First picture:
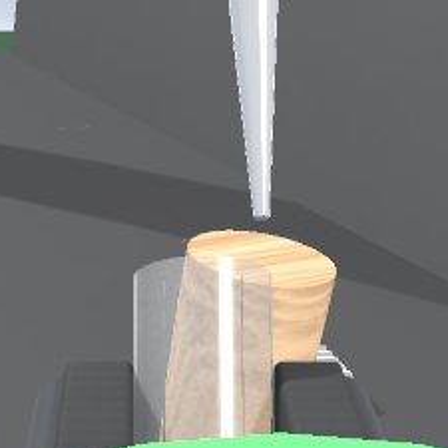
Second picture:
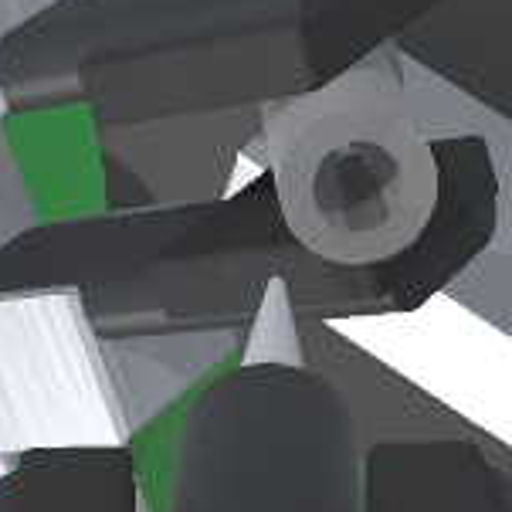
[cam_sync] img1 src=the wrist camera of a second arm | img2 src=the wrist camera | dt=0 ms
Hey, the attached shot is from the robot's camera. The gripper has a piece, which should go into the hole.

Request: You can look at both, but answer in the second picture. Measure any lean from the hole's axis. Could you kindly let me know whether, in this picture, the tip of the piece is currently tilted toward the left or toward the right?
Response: The tip is tilted toward the right.
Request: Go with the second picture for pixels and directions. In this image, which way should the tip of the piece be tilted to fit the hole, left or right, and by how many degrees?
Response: Left, 4 degrees
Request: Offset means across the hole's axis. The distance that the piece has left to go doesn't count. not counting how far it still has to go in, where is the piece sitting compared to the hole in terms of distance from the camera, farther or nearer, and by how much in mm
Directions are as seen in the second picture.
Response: farther, 6 mm
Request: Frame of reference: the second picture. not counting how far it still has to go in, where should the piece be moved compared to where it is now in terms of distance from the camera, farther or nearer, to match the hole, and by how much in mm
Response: nearer, 6 mm
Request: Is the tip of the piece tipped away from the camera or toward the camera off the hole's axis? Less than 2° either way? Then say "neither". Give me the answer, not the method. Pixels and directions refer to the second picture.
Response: neither
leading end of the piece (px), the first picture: [261, 217]
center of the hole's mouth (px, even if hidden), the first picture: [202, 278]
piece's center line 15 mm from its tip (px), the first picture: [255, 70]
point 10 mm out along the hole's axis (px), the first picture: [201, 188]
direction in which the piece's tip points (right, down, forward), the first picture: [0.03, 0.99, -0.11]
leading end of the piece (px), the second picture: [276, 285]
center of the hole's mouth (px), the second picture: [358, 186]
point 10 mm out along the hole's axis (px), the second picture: [368, 216]
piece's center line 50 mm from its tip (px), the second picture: [266, 492]
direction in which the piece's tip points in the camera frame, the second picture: [0.07, -0.44, 0.90]
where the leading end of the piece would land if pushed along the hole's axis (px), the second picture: [274, 275]
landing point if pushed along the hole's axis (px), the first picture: [261, 246]
